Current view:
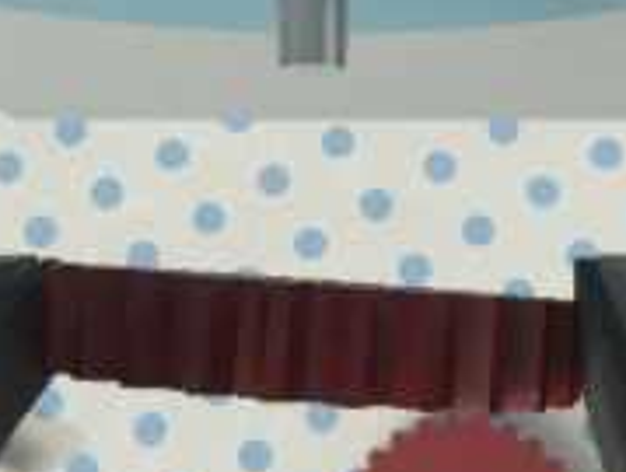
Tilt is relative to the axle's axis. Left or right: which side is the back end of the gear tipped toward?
Left

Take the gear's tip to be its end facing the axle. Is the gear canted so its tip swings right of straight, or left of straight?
Right

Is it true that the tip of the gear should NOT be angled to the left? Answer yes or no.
no

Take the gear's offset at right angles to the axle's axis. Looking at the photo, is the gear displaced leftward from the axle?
No

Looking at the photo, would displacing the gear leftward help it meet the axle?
Yes

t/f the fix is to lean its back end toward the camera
true
